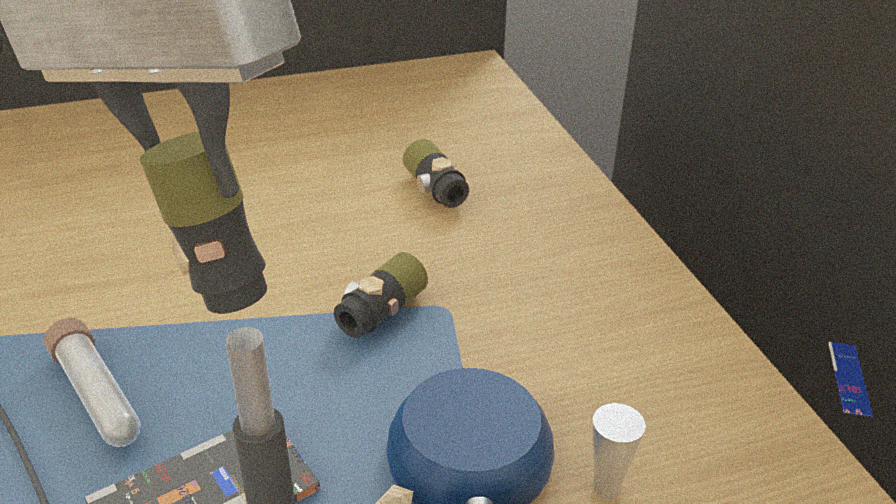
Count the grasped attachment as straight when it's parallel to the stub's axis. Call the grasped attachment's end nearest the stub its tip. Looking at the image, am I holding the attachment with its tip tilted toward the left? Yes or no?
No

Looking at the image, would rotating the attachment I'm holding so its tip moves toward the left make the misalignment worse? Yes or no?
No

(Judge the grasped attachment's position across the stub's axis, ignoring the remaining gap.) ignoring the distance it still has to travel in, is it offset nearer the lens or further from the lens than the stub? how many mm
further from the lens, 11 mm

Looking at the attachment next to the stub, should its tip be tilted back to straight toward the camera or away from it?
Its tip should be tilted back away from the camera.

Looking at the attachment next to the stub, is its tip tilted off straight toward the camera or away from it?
Its tip is tilted off toward the camera.
